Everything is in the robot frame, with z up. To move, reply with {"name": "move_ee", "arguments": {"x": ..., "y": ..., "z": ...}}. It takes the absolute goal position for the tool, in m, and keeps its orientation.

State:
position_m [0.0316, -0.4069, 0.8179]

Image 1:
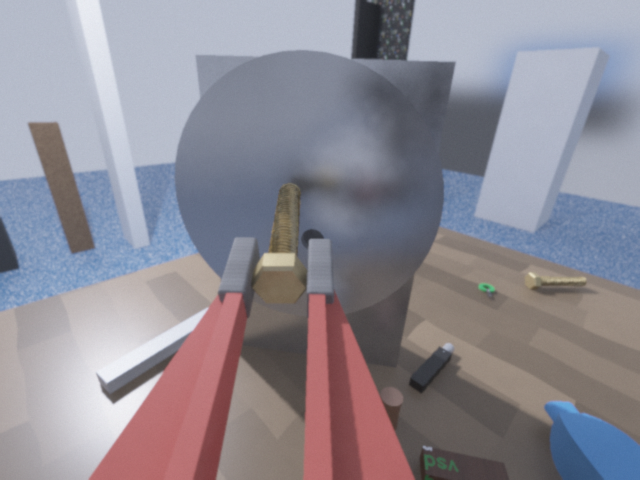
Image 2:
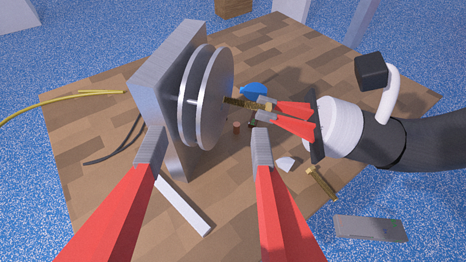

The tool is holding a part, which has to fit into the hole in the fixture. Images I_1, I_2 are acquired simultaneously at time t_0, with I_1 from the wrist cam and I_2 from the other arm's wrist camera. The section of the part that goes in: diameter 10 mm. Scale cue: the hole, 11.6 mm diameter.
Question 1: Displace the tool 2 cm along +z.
{"name": "move_ee", "arguments": {"x": 0.0316, "y": -0.4069, "z": 0.8379}}
